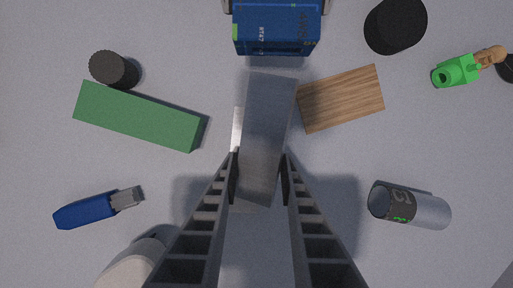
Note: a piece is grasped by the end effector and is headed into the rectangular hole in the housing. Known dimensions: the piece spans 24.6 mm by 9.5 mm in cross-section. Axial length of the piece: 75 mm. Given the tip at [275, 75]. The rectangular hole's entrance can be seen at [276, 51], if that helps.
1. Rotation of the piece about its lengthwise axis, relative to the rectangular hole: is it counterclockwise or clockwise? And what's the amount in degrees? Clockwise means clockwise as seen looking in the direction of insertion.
Counterclockwise, 17°

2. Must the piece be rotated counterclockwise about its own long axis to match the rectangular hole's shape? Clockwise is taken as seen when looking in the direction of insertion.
No

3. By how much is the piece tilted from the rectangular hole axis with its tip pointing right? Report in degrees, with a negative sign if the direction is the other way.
9

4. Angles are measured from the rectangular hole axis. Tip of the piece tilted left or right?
Right

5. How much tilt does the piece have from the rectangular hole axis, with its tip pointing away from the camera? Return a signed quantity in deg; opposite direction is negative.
-15

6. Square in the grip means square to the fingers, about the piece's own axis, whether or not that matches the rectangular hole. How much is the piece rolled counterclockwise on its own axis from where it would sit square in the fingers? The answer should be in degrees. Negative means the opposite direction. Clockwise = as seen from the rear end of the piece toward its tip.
18

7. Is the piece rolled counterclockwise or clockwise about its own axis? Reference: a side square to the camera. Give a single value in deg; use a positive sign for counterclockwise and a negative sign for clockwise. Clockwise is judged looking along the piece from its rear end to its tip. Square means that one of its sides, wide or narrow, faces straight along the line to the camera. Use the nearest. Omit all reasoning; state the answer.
14
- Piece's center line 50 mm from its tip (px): [259, 162]
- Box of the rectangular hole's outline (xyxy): [251, 47, 302, 54]
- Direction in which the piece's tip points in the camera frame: [0.15, -0.93, -0.32]
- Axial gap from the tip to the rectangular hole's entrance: 11.9 mm
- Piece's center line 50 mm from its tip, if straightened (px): [272, 169]
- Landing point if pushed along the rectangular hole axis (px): [275, 52]
